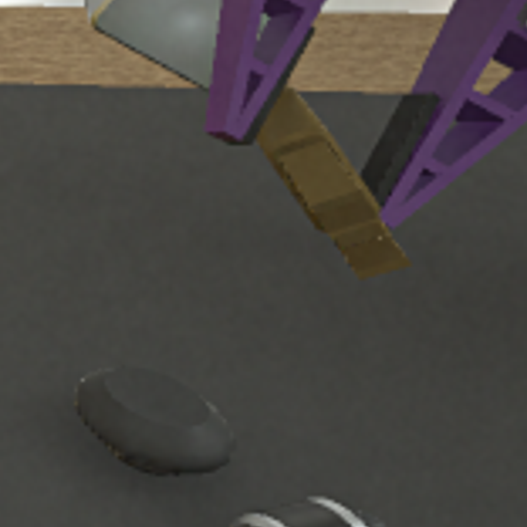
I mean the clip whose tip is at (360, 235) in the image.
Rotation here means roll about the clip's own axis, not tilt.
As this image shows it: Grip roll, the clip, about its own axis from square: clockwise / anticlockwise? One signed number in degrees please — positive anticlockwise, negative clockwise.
-23.5

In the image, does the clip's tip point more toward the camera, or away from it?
Toward
